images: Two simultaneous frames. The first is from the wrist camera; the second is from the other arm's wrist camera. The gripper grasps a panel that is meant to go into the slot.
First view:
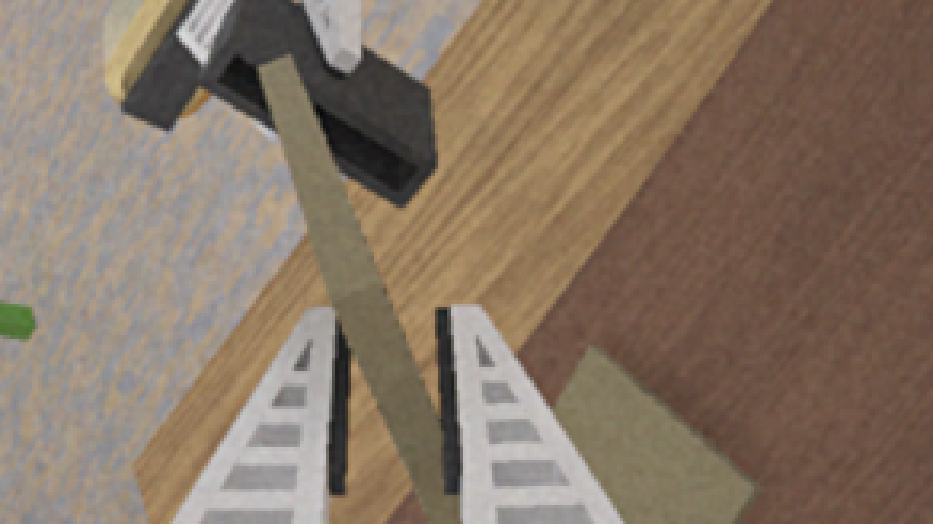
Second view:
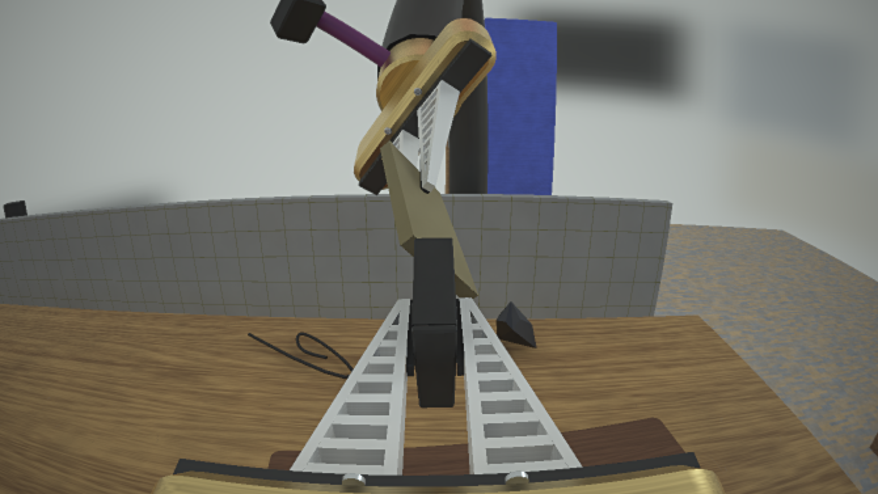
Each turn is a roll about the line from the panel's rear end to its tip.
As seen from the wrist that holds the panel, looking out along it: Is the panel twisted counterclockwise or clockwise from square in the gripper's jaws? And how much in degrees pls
Counterclockwise, 18 deg
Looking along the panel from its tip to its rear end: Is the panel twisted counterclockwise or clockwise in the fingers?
Clockwise
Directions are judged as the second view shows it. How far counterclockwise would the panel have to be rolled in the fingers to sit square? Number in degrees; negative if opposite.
18
